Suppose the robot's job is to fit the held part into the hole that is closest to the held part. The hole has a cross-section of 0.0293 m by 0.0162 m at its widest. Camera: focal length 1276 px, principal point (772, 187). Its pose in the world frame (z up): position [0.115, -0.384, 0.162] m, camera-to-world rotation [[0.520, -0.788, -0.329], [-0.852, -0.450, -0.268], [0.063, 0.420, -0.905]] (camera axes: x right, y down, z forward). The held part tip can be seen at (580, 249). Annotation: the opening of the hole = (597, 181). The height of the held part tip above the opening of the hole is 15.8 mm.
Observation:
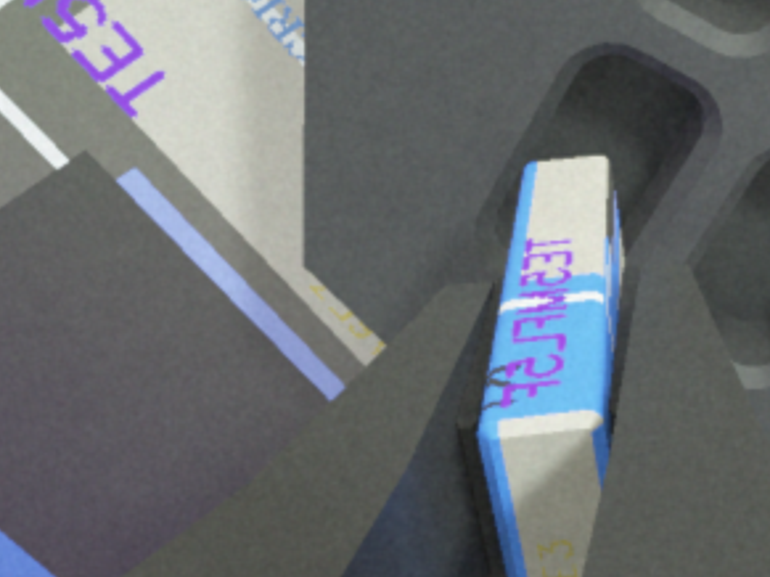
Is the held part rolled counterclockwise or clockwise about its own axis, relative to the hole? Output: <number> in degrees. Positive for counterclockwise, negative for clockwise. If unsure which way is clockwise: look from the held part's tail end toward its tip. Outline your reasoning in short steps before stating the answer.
Across its tip, its midline runs from (546, 253) to (614, 245)
Matched to the hole, that would run from (550, 235) to (610, 263)
So it's rolled about 36° counterclockwise
So: 36
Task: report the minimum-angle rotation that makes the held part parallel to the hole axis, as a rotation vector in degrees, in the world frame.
[-2, 0, 0]
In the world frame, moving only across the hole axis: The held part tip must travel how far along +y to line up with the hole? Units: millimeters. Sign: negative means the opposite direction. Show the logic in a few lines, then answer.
Move right ≈ 0.7 mm, along [0.35, -0.94, 0.00]
Move to the far side ≈ -0.8 mm, along [-0.94, -0.35, 0.00]
y: 0.7 × -0.94 + -0.8 × -0.35 = -0.4 mm
So: -0.4
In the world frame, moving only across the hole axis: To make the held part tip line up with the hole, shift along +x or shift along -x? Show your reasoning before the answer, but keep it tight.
Move right ≈ 0.7 mm, along [0.35, -0.94, 0.00]
Move to the far side ≈ -0.8 mm, along [-0.94, -0.35, 0.00]
x: 0.7 × 0.35 + -0.8 × -0.94 = 1.0 mm
So: +x
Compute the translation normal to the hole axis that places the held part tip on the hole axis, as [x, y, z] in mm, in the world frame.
[1.0, -0.3, 0.0]
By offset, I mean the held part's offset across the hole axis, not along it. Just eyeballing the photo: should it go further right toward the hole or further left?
It should go further right.
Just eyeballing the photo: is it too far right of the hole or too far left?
It's too far left.
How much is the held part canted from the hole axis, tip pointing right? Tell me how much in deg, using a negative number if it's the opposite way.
-2
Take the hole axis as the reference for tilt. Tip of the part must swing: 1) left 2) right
2
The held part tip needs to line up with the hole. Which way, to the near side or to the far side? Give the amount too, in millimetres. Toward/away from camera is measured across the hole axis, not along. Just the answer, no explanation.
Near side, 0.8 mm
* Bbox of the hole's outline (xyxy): [478, 44, 720, 305]
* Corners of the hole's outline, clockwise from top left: (594, 44), (720, 112), (599, 305), (478, 247)
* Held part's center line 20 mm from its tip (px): (573, 353)
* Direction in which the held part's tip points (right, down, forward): [-0.10, -0.43, 0.90]
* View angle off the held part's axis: 28°
